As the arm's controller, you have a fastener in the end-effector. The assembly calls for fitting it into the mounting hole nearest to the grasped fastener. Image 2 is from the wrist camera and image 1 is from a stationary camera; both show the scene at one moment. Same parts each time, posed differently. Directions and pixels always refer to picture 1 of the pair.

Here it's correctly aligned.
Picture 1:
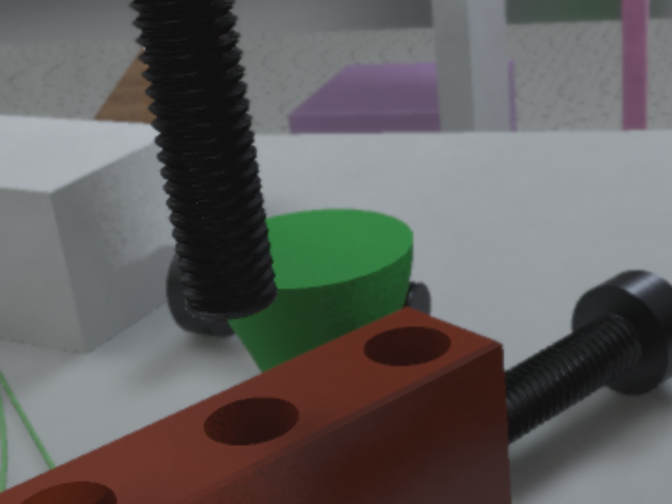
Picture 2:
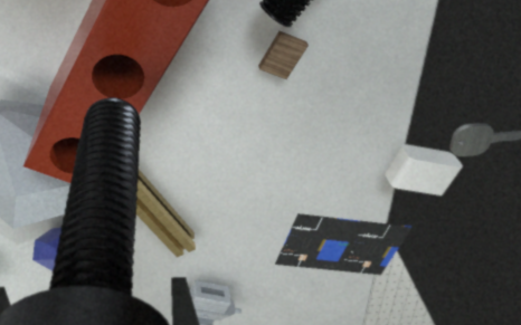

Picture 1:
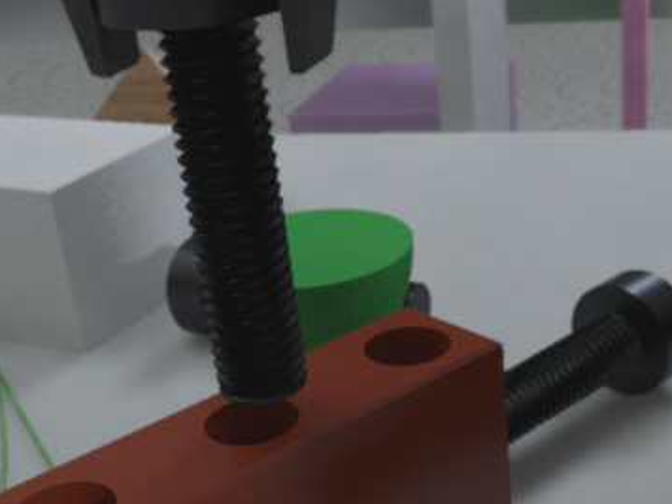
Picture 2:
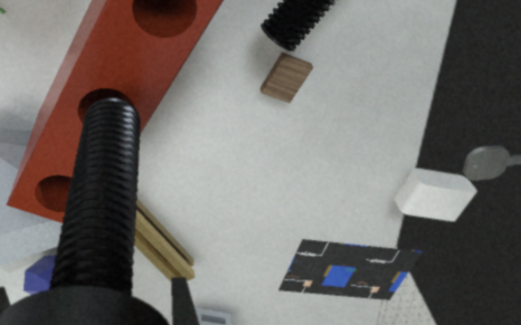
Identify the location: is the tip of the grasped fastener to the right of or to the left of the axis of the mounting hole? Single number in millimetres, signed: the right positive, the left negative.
4

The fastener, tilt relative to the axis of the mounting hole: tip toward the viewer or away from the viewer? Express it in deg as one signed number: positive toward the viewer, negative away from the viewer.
0

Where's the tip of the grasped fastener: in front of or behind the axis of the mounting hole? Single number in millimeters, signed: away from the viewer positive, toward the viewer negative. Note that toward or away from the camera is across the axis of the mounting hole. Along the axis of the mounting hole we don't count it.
1
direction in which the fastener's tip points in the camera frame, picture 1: [0.10, 0.88, 0.46]

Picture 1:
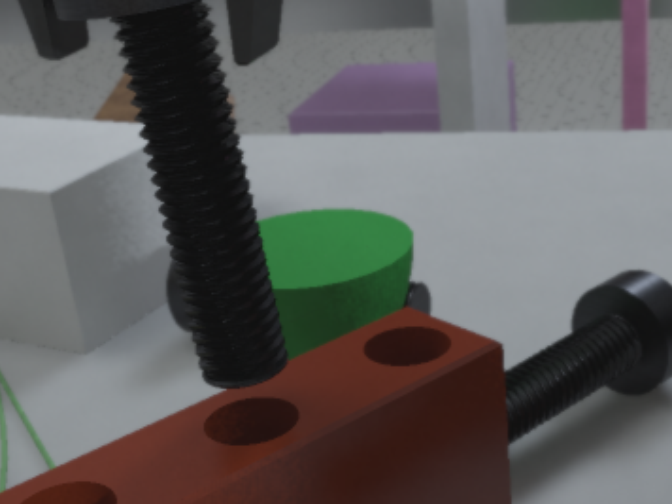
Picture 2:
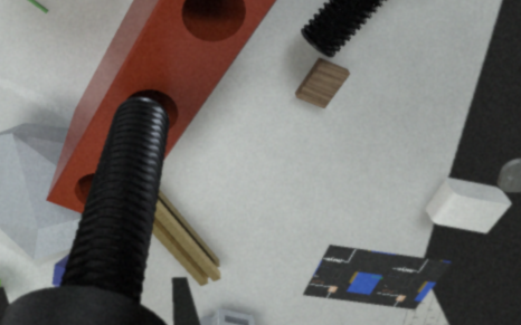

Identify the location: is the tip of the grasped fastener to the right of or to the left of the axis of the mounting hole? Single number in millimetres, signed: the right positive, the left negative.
1

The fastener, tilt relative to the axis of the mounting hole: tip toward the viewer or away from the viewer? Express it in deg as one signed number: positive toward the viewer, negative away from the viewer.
2

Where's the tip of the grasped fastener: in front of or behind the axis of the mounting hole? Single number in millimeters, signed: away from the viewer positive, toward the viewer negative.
5
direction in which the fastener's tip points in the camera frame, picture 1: [0.17, 0.88, 0.44]

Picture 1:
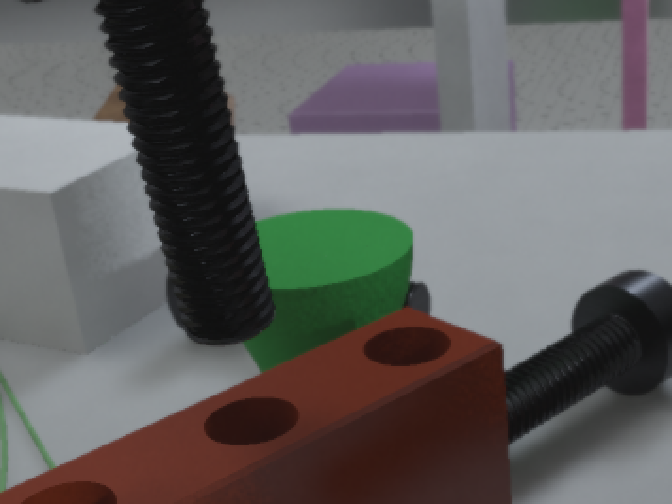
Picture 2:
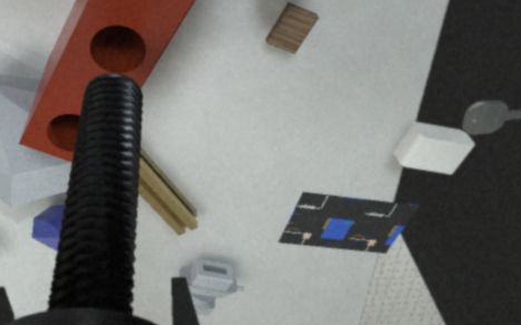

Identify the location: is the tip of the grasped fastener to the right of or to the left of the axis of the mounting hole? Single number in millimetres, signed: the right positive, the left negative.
-1

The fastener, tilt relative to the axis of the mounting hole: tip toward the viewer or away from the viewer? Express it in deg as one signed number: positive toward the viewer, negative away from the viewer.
-6

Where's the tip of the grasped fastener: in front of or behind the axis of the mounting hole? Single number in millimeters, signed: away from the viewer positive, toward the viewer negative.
-2
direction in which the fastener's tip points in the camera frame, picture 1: [0.15, 0.82, 0.55]

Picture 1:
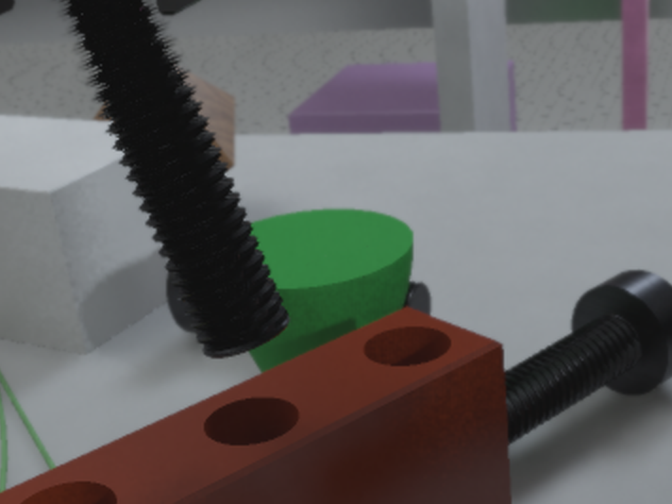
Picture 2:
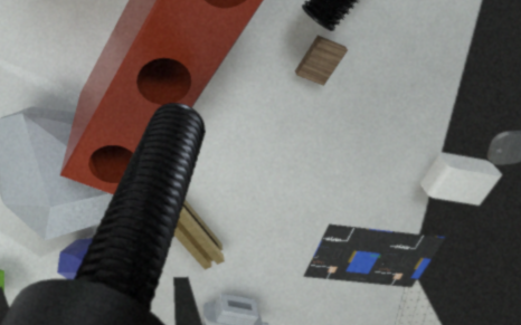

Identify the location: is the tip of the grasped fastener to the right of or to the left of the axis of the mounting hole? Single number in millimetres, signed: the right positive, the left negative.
2

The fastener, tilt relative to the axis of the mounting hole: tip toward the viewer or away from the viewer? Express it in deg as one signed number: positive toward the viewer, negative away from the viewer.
8

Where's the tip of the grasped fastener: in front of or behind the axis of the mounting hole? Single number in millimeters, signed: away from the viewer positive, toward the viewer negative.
-6
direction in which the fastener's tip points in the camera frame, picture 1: [0.34, 0.87, 0.35]

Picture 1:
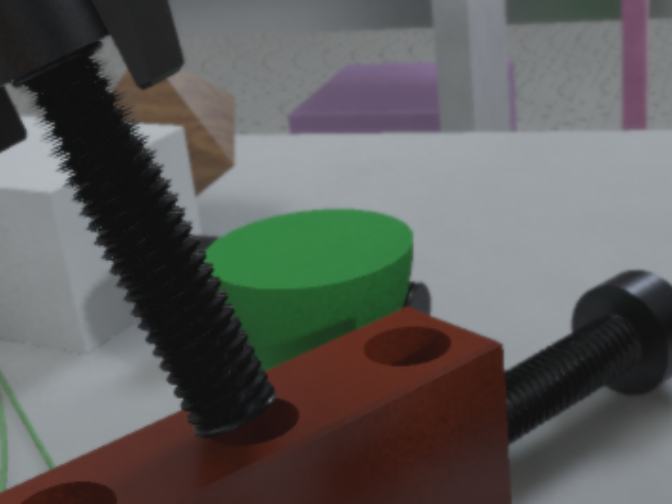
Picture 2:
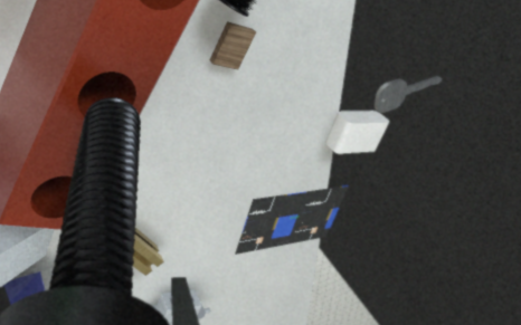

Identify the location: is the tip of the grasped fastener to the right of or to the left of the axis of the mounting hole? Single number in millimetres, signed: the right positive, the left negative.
-3

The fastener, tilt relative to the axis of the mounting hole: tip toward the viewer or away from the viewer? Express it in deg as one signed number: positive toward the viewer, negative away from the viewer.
10

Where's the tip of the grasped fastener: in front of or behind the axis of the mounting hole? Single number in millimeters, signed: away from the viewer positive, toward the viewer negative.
-5
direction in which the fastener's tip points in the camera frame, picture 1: [0.40, 0.86, 0.32]
